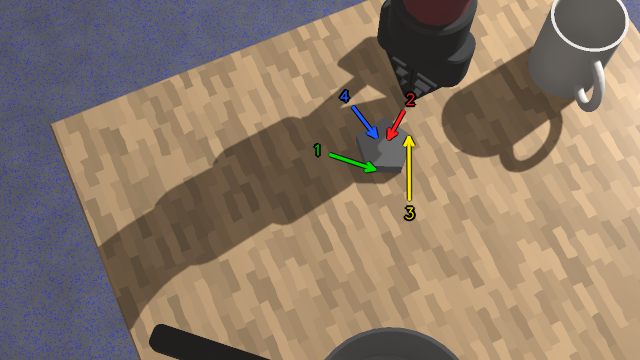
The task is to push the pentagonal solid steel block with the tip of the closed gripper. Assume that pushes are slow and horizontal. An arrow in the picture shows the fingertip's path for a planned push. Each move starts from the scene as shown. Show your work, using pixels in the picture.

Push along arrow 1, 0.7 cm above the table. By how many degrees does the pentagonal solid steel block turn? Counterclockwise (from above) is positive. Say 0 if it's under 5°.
Center of mass: [384, 147]
Path: [330, 154] to [374, 169]
Looking along the push, its line passes 2.5 cm right of the center of mass.
Pushing on the right turns it counterclockwise.
Answer: 33

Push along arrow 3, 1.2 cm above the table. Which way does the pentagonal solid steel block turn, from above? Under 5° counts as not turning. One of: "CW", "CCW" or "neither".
Center of mass: [384, 147]
Path: [409, 199] to [408, 137]
Looking along the push, its line passes 2.4 cm right of the center of mass.
Pushing on the right turns it counterclockwise.
Answer: CCW
